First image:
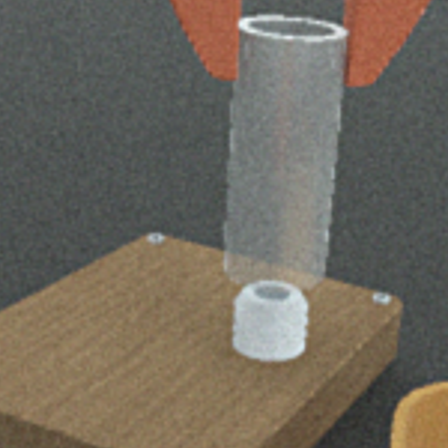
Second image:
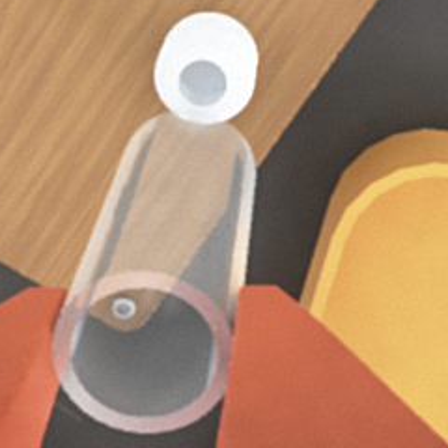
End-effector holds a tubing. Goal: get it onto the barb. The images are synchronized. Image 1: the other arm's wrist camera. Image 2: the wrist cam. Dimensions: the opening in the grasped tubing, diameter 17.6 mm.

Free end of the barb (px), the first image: (272, 292)
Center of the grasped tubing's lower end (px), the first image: (274, 272)
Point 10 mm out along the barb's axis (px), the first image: (275, 252)
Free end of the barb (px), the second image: (202, 83)
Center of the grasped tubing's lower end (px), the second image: (189, 171)
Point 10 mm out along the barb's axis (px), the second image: (197, 104)
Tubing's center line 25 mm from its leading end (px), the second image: (170, 244)
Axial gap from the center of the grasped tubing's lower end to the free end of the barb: 10 mm
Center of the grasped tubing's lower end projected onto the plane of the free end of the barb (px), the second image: (195, 146)
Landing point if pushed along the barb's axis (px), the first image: (271, 314)
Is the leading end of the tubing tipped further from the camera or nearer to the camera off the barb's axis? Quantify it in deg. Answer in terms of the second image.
0.0°
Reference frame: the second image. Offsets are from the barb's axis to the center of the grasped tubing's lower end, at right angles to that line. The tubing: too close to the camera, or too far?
Too far
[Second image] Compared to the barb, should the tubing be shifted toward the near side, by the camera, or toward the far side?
Toward the near side, 12 mm.
